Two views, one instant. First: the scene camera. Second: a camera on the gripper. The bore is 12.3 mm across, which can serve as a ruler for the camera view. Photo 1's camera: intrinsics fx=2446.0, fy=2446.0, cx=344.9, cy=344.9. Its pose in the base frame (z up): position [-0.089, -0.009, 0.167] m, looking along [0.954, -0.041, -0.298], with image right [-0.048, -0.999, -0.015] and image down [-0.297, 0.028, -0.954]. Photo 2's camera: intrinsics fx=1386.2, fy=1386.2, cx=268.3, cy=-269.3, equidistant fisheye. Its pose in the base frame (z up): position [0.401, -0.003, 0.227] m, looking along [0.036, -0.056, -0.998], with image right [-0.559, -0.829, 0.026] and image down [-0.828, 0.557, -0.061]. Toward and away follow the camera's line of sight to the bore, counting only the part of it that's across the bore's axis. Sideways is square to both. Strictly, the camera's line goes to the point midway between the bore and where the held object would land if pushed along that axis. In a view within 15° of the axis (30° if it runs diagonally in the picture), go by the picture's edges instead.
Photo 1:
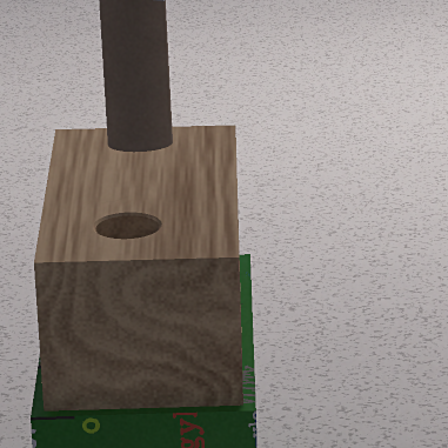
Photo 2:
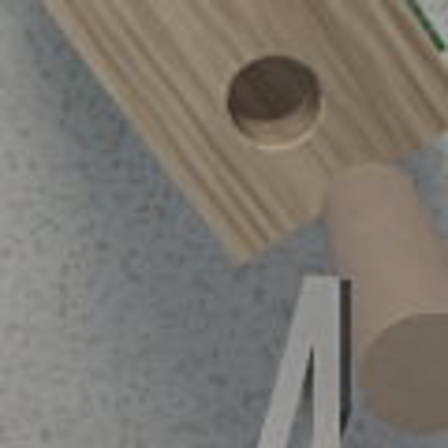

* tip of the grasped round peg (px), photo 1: [140, 143]
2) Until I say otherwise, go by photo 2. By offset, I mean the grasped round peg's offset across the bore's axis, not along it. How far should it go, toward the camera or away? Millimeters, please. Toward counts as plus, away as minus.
+9.6 mm
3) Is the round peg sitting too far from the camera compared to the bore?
Yes
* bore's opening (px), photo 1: [127, 225]
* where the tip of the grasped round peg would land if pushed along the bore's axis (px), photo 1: [145, 247]
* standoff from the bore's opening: 20.8 mm
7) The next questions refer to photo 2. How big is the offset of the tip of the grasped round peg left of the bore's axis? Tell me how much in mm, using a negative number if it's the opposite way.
-5.9
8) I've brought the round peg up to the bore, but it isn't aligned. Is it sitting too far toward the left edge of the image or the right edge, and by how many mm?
The right edge, 5.9 mm
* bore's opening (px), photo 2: [275, 103]
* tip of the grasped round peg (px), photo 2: [371, 210]
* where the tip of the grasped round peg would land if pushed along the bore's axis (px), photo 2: [343, 149]
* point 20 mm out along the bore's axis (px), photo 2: [294, 157]
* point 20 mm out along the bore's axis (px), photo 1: [122, 127]
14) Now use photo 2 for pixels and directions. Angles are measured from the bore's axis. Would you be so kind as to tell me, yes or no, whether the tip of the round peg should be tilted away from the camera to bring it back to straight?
No
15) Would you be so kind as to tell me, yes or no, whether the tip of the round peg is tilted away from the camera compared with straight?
Yes
